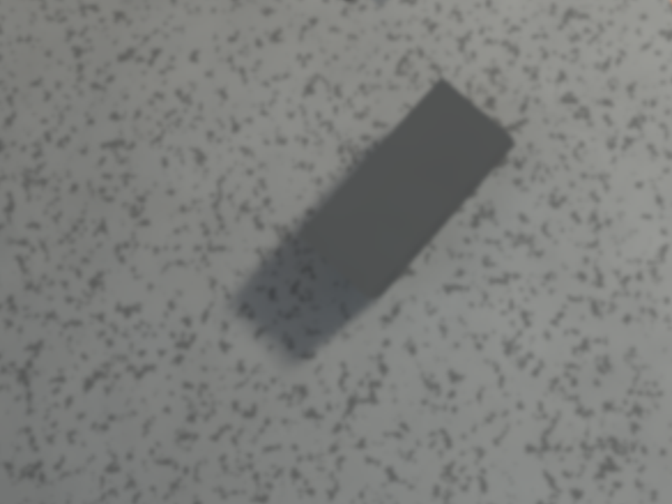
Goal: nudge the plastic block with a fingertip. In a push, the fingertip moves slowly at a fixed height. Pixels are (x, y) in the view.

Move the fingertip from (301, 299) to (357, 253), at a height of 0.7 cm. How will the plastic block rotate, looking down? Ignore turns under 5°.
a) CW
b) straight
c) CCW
b
